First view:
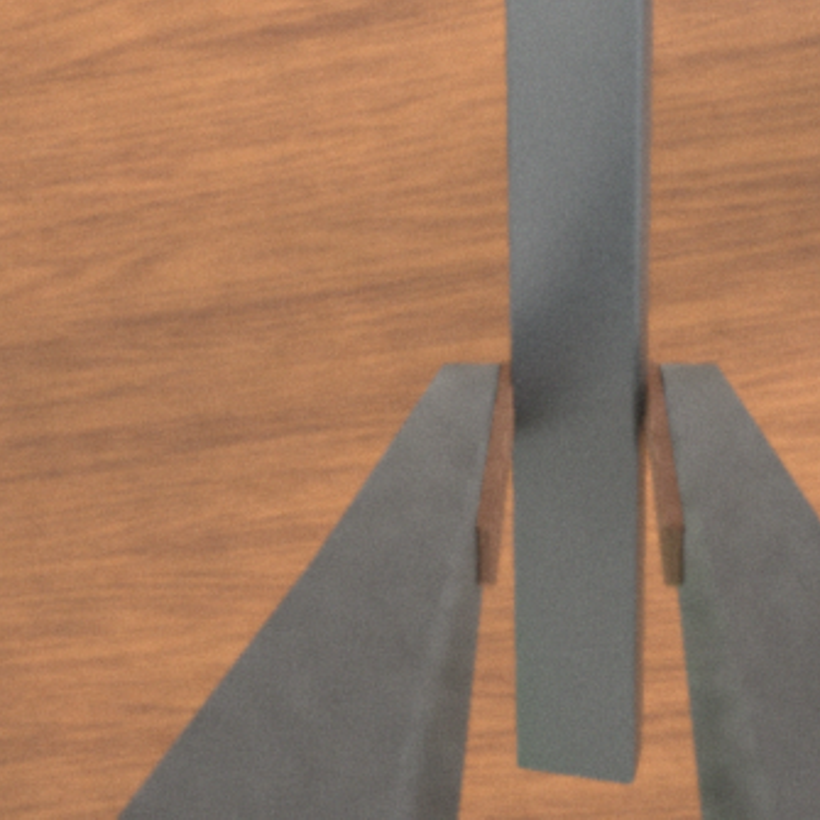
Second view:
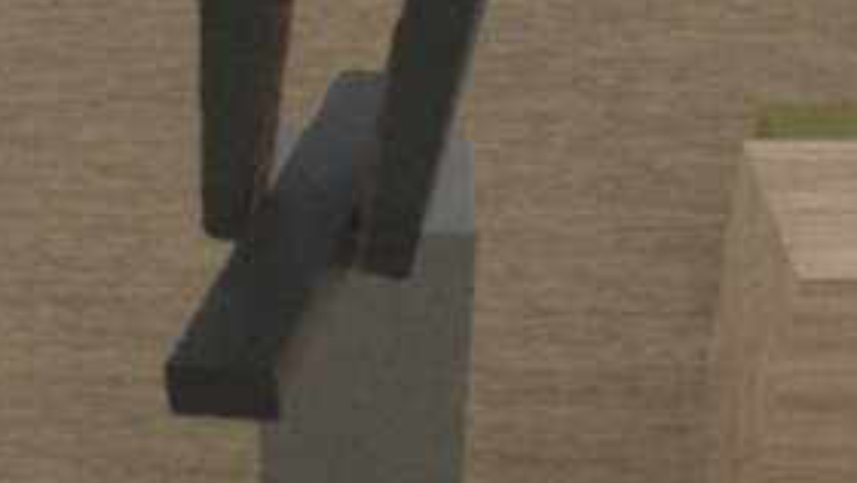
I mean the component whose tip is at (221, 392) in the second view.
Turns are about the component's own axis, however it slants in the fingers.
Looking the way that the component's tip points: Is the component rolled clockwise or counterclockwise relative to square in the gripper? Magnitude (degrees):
clockwise, 12°
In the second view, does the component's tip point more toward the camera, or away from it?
toward
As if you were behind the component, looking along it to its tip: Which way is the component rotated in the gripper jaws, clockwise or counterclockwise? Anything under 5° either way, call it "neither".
clockwise
